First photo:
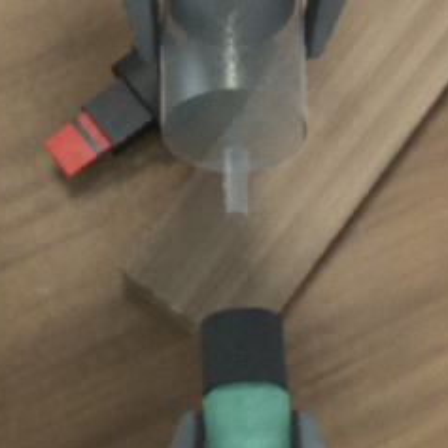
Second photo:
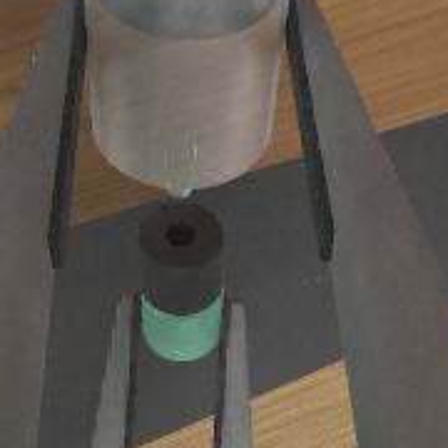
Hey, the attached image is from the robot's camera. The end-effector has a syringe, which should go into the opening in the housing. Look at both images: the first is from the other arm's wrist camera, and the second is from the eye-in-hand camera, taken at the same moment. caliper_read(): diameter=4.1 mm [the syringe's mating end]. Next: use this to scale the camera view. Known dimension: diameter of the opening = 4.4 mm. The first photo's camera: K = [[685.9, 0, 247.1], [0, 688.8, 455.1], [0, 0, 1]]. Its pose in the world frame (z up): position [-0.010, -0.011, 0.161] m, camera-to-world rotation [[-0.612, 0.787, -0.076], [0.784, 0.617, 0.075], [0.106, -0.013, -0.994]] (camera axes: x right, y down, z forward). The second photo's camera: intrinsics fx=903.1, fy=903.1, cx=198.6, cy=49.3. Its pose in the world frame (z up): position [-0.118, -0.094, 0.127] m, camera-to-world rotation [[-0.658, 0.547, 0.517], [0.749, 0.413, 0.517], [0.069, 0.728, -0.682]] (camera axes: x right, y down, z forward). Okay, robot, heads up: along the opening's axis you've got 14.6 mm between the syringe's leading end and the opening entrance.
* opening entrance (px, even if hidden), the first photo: (240, 321)
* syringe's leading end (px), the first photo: (236, 216)
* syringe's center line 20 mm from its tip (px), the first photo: (233, 89)
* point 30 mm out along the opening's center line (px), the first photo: (229, 138)
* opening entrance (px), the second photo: (180, 234)
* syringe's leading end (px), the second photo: (179, 188)
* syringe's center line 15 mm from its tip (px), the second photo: (182, 107)
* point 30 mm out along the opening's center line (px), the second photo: (177, 78)
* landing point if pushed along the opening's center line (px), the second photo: (180, 258)
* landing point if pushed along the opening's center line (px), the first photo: (242, 311)
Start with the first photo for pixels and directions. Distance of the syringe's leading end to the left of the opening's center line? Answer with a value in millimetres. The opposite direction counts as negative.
-0.3
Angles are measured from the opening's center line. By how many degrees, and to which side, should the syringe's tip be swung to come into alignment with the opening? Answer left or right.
2 degrees, right
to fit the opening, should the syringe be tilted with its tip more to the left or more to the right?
right
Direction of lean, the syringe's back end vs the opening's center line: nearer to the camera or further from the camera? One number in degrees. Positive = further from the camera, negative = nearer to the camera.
-2
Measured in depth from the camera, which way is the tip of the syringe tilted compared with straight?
Away from the camera
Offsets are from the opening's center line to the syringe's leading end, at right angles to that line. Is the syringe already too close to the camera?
Yes
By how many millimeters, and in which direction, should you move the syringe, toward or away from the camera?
4.3 mm away from the camera
